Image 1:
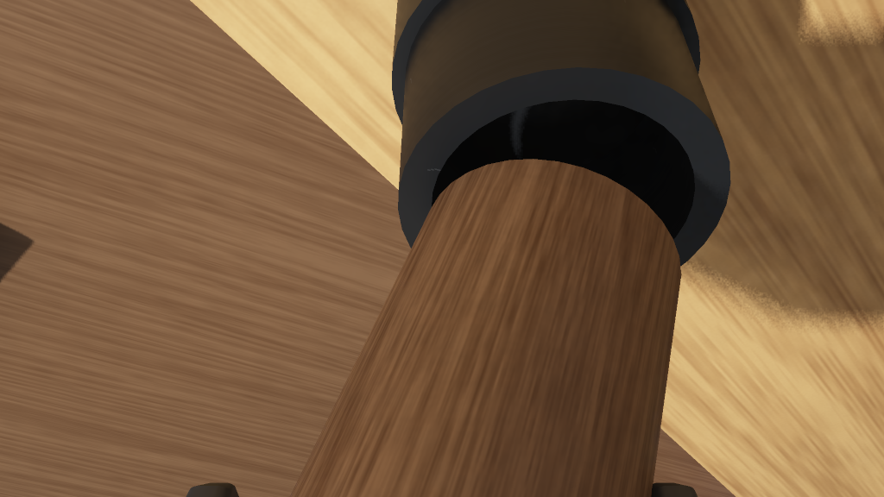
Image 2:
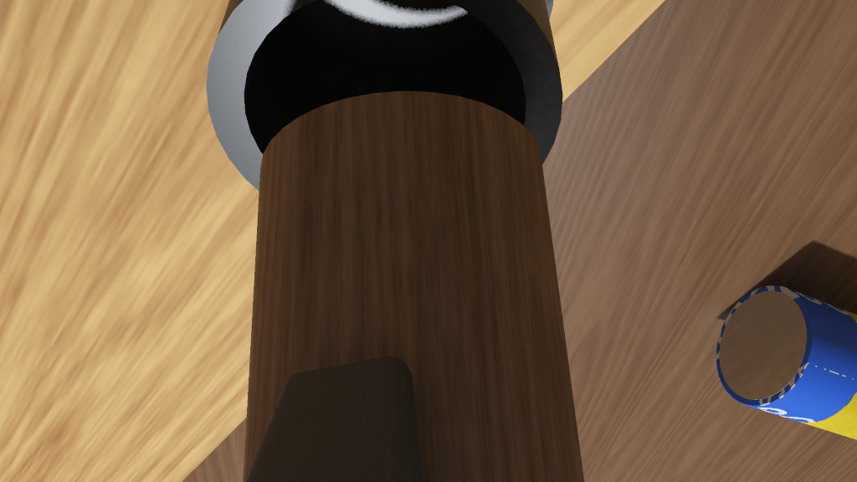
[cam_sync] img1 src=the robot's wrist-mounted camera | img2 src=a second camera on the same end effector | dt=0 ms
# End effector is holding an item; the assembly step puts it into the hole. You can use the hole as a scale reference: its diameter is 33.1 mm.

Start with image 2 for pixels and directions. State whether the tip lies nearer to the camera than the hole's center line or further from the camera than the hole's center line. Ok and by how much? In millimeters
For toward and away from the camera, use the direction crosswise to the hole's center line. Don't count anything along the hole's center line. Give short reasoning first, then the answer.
Image 2: tip at [402, 176], hole at [385, 116]
Image 1: tip at [547, 264], hole at [561, 207]
Let g be the gap along the axis, d the offset away from image 2's camera, and s the offset to the right in image 2
s ≈ 2.2 mm
In image 2 it looks 6.6 mm out along the axis: 0.61 g + 0.79 d - 0.02 s = 6.6
In image 1 it looks 6.6 mm out along the axis: 0.69 g - 0.39 d + 0.6 s = 6.6
Solving: g = 8.6 mm, d = 1.7 mm
So: 1.7 mm further
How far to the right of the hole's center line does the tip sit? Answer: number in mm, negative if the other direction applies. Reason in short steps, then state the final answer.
Tip at [402, 176], hole at [385, 116]
Gap along the axis ≈ 8.6 mm
Pushed straight in, it lands at [403, 129]
Its miss has a component of 18.8 px to the right
Scale that way ≈ 8.4 px/mm
Offset = 18.8 / 8.4 = 2.2 mm
So: 2.2
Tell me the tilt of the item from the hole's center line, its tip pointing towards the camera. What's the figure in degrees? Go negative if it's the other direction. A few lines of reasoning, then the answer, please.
Tip at [402, 176]
20 mm back along its center line: [408, 346]
If it were straight, that would be at [397, 317]
The difference has a component of 35.8 px further from the camera
At about 6.17 px/mm, that's 35.8 / 6.17 = 5.8 mm
Its back end leans asin(5.8 / 20) = 17° that way, so its tip points nearer to the camera
So: 17
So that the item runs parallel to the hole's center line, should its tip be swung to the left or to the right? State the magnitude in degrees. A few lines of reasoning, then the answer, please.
Tip at [402, 176]
20 mm back along its center line: [408, 346]
If it were straight, that would be at [397, 317]
The difference has a component of 13.7 px to the right
At about 10.21 px/mm, that's 13.7 / 10.21 = 1.3 mm
Its back end leans asin(1.3 / 20) = 4° that way, so its tip points to the left
So: 4 deg right
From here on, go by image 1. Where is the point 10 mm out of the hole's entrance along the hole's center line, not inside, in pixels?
[569, 265]
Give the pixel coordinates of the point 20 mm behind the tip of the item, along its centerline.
[507, 394]
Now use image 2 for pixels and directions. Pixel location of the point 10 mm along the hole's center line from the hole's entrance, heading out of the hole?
[382, 172]
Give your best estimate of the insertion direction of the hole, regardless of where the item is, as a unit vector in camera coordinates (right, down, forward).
[0.00, -0.72, 0.69]
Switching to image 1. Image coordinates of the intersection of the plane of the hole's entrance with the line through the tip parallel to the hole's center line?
[541, 215]
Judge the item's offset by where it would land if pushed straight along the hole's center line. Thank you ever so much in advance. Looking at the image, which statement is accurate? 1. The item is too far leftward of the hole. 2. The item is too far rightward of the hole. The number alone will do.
1
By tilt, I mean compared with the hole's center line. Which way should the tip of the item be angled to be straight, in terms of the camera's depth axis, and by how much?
Toward the camera, 6°
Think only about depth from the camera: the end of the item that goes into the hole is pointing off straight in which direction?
Away from the camera
